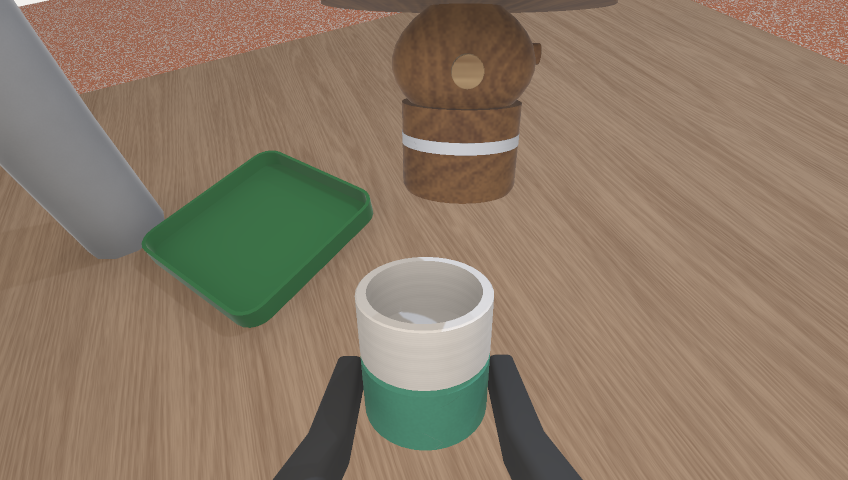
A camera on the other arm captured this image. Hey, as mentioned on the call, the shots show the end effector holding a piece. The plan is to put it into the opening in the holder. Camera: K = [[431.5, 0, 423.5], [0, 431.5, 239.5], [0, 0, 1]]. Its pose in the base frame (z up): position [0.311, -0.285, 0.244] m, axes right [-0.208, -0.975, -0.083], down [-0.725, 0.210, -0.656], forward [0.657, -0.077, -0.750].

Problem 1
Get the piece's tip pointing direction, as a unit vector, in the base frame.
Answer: [-0.38, 0.16, -0.91]
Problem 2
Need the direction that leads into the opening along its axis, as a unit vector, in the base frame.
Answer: [-0.37, 0.15, -0.92]
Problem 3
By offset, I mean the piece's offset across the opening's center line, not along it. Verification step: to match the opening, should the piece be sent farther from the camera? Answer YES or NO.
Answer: NO
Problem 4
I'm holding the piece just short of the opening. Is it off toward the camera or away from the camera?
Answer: It's off away from the camera.
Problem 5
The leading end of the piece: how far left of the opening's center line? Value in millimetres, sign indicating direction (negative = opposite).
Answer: -7.9
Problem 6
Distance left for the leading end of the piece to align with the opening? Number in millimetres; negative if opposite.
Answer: +7.9
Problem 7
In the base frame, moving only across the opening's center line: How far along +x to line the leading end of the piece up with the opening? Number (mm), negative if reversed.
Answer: -2.3
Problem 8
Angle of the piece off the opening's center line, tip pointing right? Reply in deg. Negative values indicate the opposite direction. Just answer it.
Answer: -1
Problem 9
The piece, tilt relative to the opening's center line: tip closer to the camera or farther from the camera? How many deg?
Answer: 1° closer
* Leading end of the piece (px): (457, 185)
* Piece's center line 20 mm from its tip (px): (461, 95)
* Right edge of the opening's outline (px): (482, 289)
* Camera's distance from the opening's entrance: 10.8 cm
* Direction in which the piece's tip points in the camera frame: [0.00, 0.91, 0.42]
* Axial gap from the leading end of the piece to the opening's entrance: 25.3 mm
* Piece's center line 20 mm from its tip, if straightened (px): (460, 95)
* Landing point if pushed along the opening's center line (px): (455, 279)
